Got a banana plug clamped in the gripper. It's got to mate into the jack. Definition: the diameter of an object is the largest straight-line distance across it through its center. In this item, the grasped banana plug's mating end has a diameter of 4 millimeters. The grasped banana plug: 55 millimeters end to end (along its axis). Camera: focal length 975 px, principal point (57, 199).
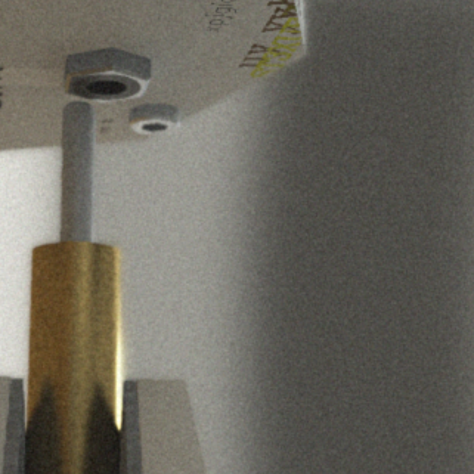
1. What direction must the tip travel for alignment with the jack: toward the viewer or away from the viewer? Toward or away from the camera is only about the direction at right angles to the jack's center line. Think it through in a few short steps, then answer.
Tip at (78, 105), jack at (106, 87)
Gap along the axis ≈ 0.2 mm
Pushed straight in, it lands at (78, 104)
Its miss has a component of 16.9 px away from the viewer
Scale that way ≈ 3.08 px/mm
Offset = 16.9 / 3.08 = 5.5 mm
Answer: Toward

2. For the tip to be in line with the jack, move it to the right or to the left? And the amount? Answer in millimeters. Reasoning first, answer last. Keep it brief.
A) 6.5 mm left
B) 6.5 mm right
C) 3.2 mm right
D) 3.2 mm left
Tip at (78, 105), jack at (106, 87)
Gap along the axis ≈ 0.2 mm
Pushed straight in, it lands at (78, 104)
Its miss has a component of 27.4 px to the left
Scale that way ≈ 8.47 px/mm
Offset = 27.4 / 8.47 = 3.2 mm
Answer: C

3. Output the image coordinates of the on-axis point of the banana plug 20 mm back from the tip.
(75, 268)

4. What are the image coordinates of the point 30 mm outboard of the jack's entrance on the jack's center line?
(103, 348)

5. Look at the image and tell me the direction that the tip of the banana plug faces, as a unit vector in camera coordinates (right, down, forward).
[0.02, -0.96, 0.26]

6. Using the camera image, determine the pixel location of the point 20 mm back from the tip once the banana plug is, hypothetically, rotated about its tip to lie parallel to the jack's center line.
(75, 268)
